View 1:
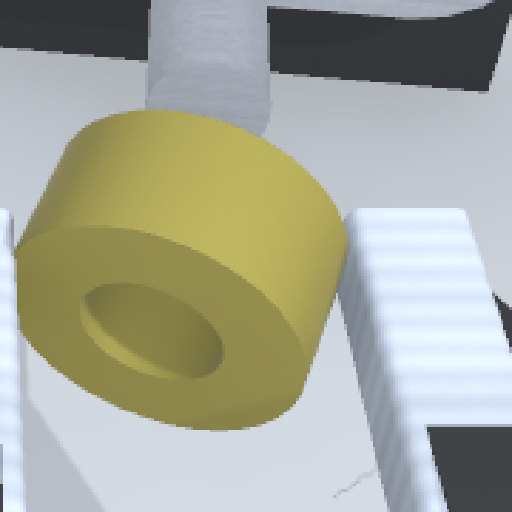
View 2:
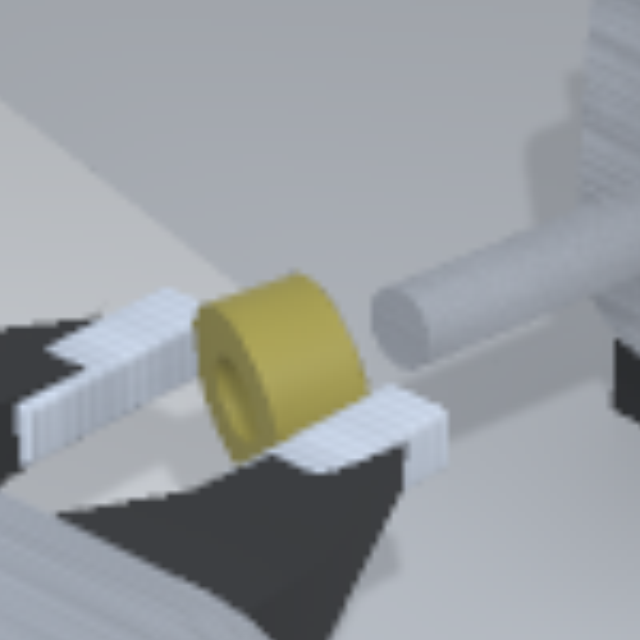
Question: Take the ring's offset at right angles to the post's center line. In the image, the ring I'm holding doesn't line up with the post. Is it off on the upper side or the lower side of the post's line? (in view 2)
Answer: lower
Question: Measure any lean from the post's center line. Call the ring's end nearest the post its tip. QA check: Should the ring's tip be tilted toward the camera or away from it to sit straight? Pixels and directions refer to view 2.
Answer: The tip should be tilted 18° away from the camera.
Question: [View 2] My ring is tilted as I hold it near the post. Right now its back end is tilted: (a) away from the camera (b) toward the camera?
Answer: a
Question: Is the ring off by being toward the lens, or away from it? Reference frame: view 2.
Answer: Away from the lens, 1.2 mm.
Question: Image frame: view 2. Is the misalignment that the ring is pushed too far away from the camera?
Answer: Yes
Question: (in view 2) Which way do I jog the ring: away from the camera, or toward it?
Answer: toward
